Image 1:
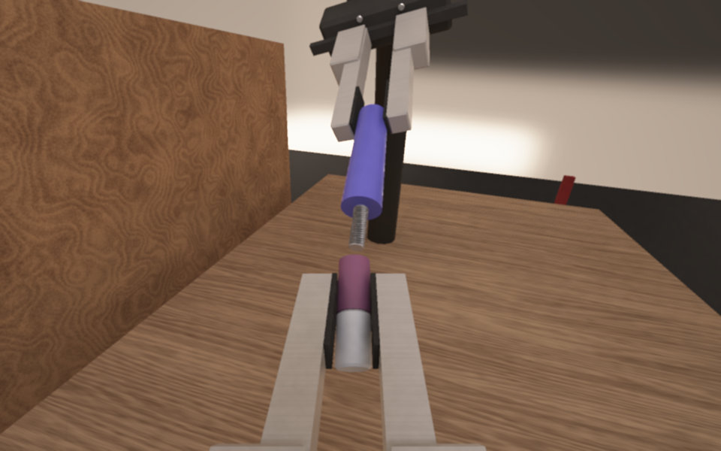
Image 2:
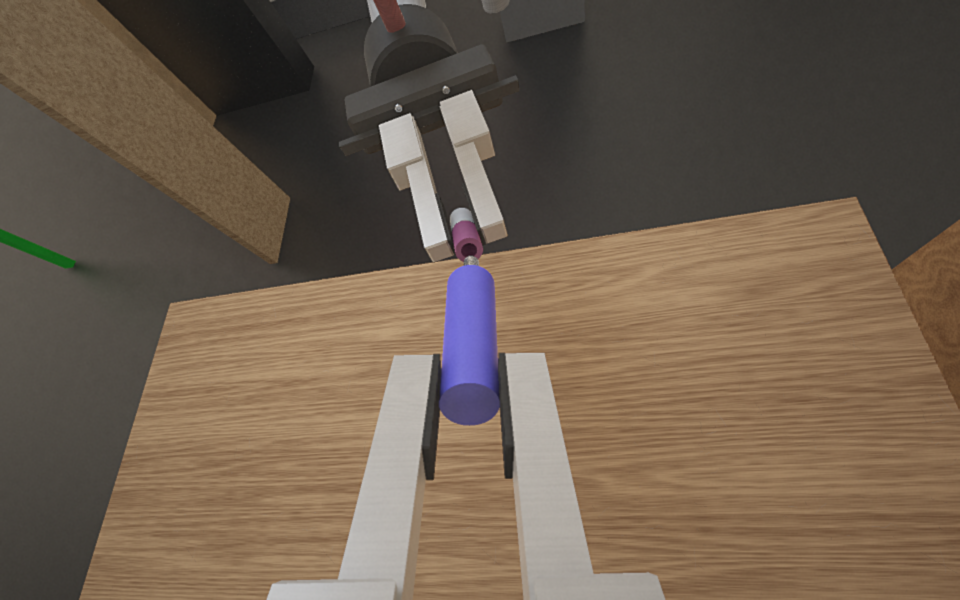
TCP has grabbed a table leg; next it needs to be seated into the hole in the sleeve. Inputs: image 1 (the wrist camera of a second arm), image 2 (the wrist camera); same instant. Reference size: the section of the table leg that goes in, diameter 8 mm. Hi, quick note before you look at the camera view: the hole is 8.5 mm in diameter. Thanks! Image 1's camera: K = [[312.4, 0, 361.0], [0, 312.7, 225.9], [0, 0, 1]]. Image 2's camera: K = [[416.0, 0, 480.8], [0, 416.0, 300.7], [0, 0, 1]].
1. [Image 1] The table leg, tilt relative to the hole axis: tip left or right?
Left
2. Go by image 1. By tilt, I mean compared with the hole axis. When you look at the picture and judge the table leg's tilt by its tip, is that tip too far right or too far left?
The tip is too far left.
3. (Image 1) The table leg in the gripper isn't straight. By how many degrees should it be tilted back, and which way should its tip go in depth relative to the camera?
2°, tip toward the camera
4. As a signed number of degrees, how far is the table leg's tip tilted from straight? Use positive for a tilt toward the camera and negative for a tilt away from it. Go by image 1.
-2°
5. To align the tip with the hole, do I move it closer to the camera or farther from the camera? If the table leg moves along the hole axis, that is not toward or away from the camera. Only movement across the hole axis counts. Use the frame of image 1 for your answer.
Closer
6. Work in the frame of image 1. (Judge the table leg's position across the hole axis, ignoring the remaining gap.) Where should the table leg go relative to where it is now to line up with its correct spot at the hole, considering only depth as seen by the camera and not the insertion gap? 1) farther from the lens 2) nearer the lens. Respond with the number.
2
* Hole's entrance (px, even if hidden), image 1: [354, 262]
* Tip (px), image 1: [356, 248]
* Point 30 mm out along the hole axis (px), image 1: [355, 209]
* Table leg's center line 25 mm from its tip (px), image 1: [361, 206]
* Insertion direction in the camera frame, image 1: [0.00, 0.83, -0.55]
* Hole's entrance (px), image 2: [469, 250]
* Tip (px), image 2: [471, 262]
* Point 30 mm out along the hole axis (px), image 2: [475, 278]
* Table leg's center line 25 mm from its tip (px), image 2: [470, 287]
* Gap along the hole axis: 9 mm
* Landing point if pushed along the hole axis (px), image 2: [469, 255]
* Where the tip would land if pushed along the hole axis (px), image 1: [355, 264]
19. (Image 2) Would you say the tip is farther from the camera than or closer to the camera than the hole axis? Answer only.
Farther
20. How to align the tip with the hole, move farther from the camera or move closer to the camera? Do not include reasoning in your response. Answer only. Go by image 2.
Closer
